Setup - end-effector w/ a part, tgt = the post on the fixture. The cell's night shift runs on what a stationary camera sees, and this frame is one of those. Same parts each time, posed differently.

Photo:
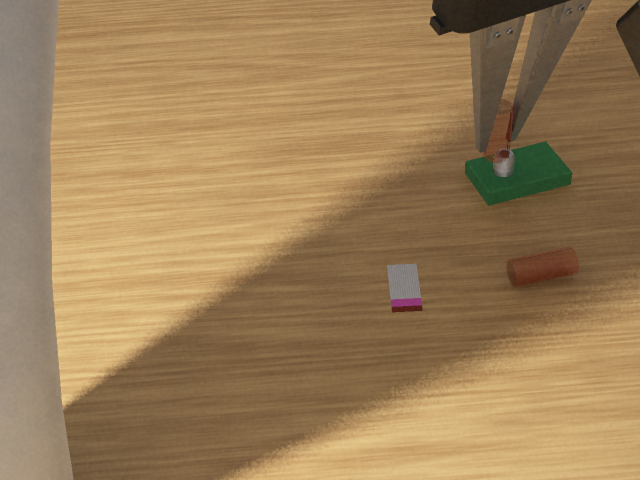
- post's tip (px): (504, 153)
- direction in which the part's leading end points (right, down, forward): [0.06, 0.69, 0.72]

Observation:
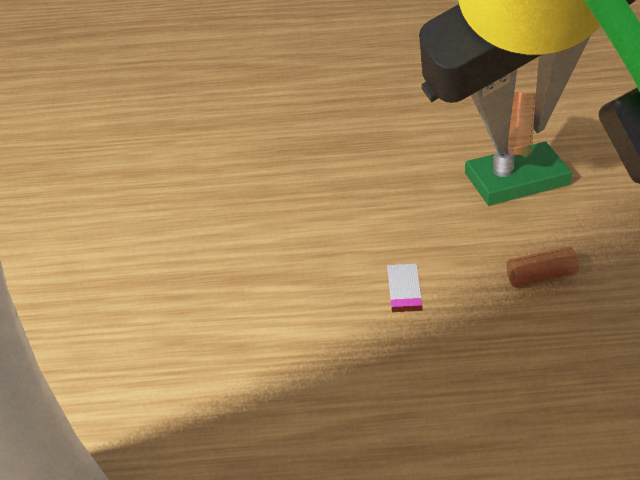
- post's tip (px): (504, 153)
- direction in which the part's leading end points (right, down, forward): [-0.06, 0.98, 0.16]

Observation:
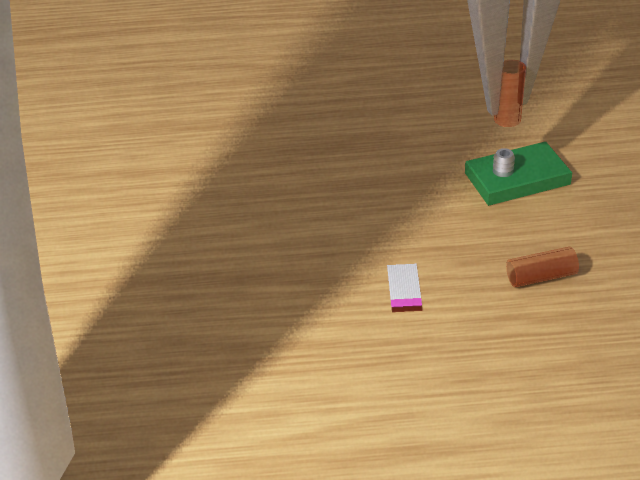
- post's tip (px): (504, 153)
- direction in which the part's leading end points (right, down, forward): [0.05, 0.74, 0.67]

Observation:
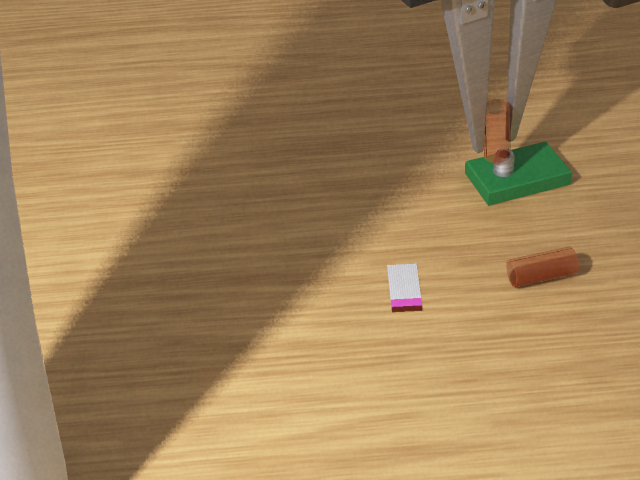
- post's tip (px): (504, 153)
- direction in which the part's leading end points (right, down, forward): [0.15, 0.70, 0.70]

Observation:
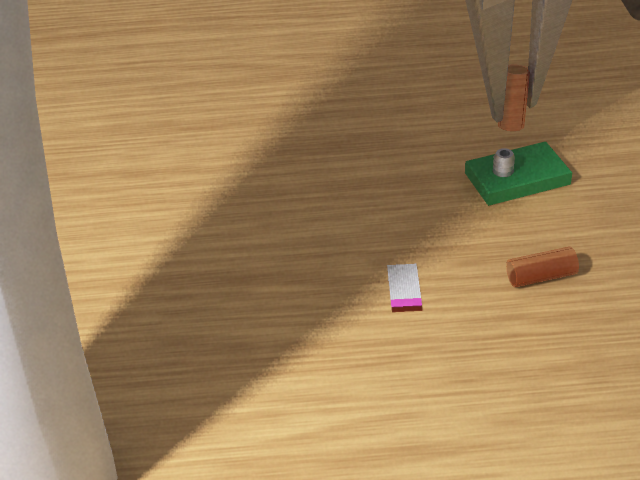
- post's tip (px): (504, 153)
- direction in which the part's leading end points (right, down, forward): [0.01, 0.85, 0.53]

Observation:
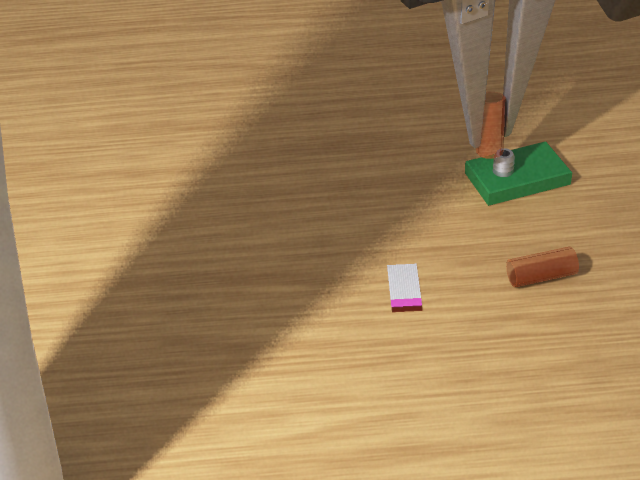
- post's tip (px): (504, 153)
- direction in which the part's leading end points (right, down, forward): [0.07, 0.83, 0.56]
